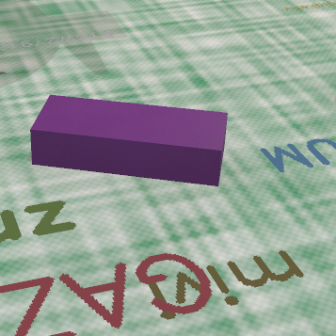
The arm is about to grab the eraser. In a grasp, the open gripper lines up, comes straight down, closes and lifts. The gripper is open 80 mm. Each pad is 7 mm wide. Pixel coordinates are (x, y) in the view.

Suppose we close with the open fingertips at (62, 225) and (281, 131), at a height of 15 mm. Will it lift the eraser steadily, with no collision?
No
